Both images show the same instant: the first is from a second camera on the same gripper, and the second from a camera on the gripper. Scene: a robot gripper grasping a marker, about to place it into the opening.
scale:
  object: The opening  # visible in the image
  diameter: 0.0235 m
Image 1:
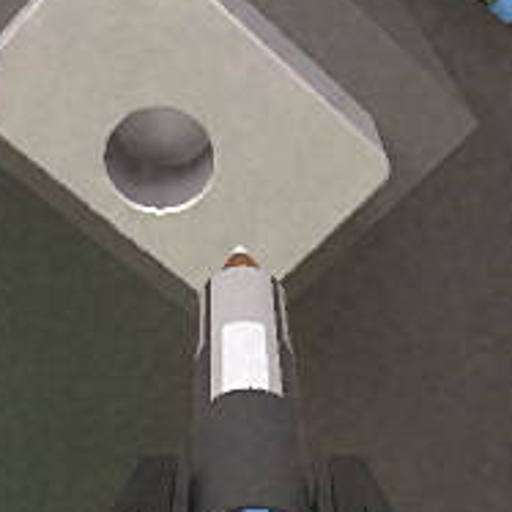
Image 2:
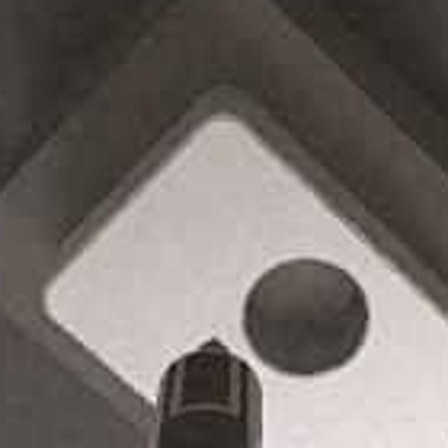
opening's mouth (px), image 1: [159, 160]
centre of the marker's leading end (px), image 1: [239, 249]
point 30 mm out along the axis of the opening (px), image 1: [152, 215]
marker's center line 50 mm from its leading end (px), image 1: [245, 385]
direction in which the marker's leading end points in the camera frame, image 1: [-0.06, -0.42, 0.91]
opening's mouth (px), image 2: [305, 318]
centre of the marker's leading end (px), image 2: [213, 340]
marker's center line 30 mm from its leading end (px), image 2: [208, 415]
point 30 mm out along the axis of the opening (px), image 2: [312, 381]
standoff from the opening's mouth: 30.2 mm
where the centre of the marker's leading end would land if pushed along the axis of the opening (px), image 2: [218, 281]
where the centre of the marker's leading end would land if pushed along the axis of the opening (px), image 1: [237, 191]
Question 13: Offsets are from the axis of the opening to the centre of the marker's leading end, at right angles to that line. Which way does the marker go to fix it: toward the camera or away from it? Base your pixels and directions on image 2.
Away from the camera, 7.9 mm.
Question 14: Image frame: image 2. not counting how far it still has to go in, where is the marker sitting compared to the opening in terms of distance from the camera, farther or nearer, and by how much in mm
nearer, 7.9 mm
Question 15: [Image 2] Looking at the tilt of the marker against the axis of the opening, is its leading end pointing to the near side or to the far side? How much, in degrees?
0°
